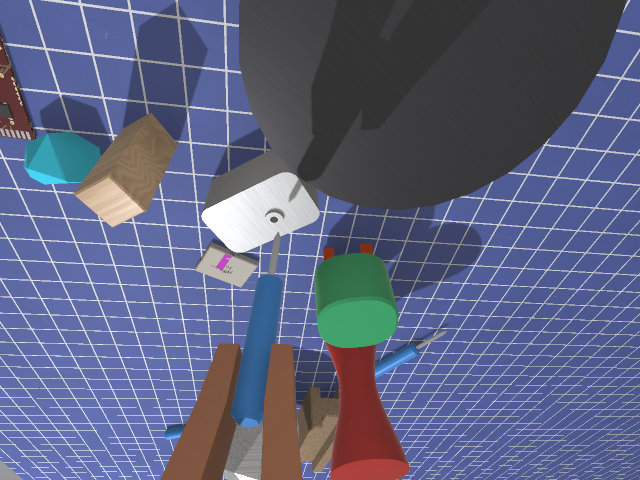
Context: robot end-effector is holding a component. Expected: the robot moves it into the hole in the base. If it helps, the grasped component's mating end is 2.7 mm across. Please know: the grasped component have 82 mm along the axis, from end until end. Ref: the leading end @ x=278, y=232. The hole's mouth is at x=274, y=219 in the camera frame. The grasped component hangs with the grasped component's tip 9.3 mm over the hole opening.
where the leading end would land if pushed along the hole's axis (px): x=278, y=218

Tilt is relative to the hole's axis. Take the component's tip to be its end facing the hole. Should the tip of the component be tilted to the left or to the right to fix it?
The tip should be tilted to the left.

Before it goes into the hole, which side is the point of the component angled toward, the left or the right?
It's angled toward the right.

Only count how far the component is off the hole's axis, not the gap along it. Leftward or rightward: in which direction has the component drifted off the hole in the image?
Rightward

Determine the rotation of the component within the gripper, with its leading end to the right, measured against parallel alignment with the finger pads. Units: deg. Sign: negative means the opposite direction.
0

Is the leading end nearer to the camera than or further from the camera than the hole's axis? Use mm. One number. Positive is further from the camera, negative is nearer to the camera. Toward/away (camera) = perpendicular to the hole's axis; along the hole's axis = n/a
-0.7

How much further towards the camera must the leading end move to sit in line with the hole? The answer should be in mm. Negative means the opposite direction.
-0.7
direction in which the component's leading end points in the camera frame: [0.02, -0.66, 0.75]
